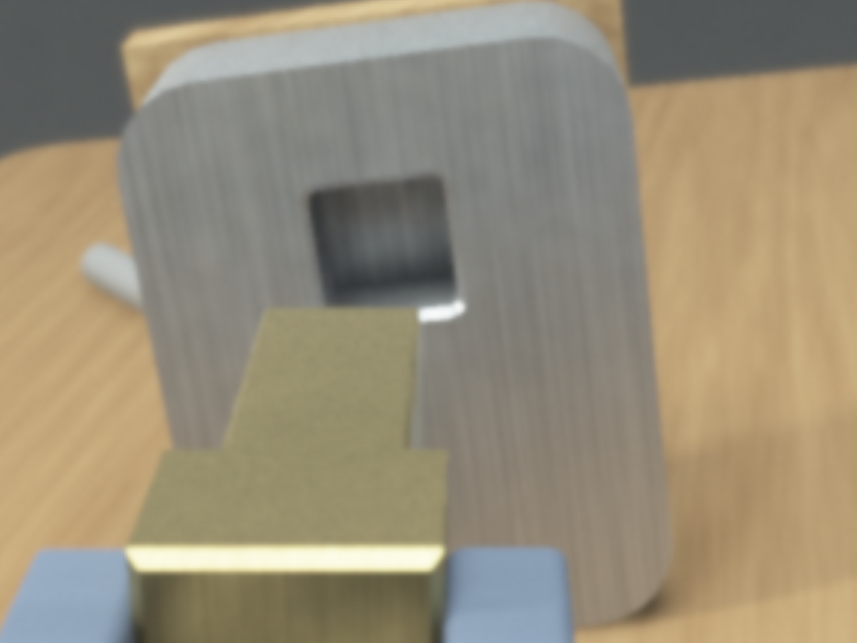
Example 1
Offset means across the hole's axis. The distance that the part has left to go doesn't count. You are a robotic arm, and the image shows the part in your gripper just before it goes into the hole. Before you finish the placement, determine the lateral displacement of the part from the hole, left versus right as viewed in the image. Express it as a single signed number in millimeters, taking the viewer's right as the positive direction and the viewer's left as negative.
-2.0 mm

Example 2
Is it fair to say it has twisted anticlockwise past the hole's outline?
No

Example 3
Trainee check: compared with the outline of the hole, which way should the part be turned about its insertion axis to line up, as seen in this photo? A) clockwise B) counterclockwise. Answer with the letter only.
B

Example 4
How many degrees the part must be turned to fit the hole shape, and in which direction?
7° counterclockwise
